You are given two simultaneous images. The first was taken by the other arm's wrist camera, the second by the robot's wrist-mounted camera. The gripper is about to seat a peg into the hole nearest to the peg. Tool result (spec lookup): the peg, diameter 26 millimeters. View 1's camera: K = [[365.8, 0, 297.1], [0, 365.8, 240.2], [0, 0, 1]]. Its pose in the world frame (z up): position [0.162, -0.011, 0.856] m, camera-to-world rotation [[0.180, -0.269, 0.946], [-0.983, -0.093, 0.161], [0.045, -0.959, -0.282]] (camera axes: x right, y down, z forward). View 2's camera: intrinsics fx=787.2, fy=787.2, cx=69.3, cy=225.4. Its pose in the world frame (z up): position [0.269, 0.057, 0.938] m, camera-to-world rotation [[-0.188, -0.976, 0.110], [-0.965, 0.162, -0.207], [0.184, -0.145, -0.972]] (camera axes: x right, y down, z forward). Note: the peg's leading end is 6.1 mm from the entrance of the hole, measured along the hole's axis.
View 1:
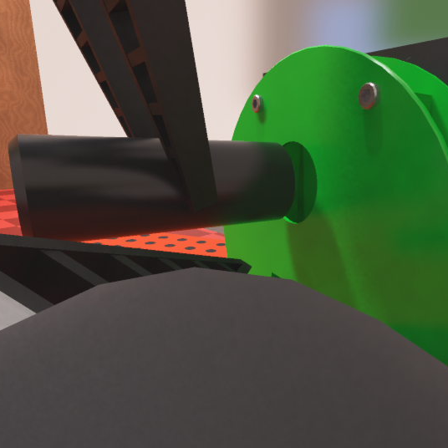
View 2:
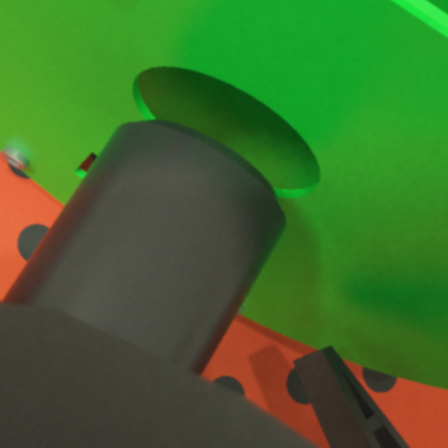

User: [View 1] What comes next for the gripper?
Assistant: It's lined up and straight, so push it straight in.
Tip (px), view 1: (277, 181)
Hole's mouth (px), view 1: (291, 183)
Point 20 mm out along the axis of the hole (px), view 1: (240, 185)
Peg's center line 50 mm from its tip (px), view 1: (118, 188)
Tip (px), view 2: (203, 171)
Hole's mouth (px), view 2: (222, 136)
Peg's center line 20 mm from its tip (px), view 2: (126, 296)
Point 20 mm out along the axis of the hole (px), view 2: (146, 257)
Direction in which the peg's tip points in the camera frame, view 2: [0.54, -0.81, 0.23]
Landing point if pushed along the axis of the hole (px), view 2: (226, 135)
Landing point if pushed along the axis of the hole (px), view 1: (292, 180)
